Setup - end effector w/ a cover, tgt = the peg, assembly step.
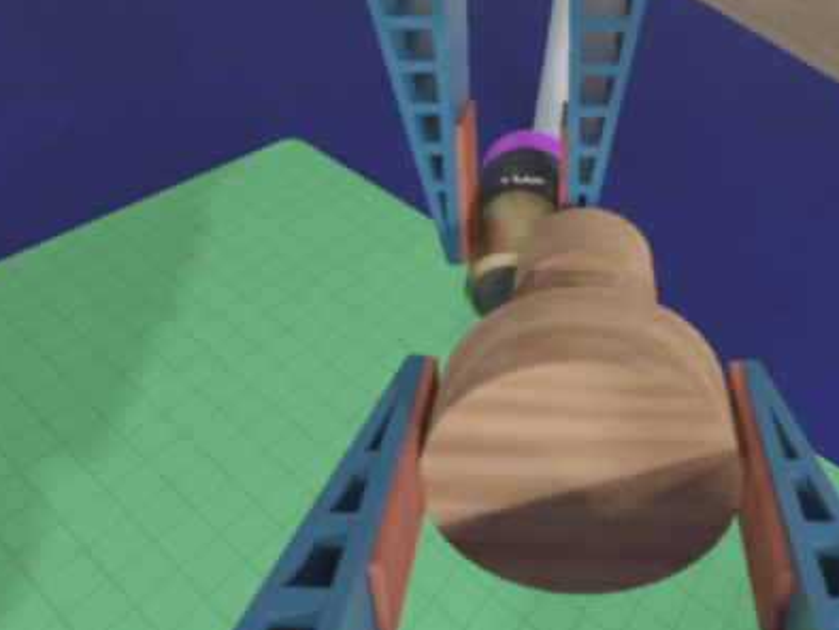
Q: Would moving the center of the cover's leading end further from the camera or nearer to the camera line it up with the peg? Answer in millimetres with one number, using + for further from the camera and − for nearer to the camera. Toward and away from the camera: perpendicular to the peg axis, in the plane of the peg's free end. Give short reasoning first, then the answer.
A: Leading end at (584, 264), peg at (510, 297)
Gap along the axis ≈ 0.8 mm
Pushed straight on, it lands at (584, 262)
Its miss has a component of 41.4 px nearer to the camera
Scale that way ≈ 3.46 px/mm
Offset = 41.4 / 3.46 = 12.0 mm
=> 12.0

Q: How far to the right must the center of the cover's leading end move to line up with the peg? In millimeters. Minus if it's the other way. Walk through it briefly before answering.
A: Leading end at (584, 264), peg at (510, 297)
Gap along the axis ≈ 0.8 mm
Pushed straight on, it lands at (584, 262)
Its miss has a component of 71.0 px to the right
Scale that way ≈ 4.22 px/mm
Offset = 71.0 / 4.22 = 16.8 mm
=> -16.8

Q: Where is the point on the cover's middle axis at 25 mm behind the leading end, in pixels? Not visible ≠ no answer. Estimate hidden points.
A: (583, 341)

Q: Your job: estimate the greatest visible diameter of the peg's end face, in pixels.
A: 79

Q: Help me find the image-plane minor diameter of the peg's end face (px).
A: 63

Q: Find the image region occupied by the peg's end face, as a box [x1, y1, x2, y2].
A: [471, 265, 549, 328]

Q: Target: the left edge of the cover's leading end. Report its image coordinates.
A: (518, 258)
